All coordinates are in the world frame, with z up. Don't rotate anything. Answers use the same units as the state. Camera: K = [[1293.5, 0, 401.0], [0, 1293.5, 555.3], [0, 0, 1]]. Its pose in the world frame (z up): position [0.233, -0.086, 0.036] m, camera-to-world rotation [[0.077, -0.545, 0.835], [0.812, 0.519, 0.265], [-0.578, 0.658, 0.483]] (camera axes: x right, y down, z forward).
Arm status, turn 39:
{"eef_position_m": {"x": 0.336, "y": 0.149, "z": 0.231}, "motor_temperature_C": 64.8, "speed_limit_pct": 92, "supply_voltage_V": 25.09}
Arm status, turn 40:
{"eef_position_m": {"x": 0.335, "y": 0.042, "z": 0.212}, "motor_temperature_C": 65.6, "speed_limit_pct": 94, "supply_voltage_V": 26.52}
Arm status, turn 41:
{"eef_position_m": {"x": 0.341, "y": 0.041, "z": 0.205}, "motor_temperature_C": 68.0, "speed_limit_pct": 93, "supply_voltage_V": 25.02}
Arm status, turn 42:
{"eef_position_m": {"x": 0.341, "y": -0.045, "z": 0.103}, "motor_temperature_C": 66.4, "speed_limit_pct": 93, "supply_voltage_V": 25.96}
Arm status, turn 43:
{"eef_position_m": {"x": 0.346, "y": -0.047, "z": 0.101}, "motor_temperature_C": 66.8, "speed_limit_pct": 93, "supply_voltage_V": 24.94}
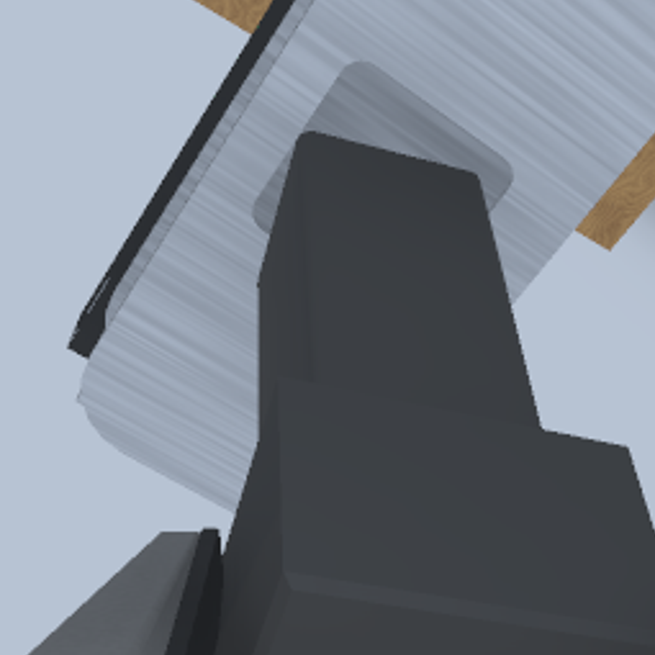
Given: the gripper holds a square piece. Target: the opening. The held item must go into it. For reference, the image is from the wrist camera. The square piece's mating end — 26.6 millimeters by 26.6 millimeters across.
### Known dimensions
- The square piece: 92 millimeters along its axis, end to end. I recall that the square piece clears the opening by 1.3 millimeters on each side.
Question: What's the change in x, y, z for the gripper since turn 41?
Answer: {"x": 0.005, "y": -0.088, "z": -0.104}

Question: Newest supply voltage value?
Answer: 24.94 V

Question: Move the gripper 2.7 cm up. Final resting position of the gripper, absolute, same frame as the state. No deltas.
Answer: {"x": 0.346, "y": -0.047, "z": 0.128}
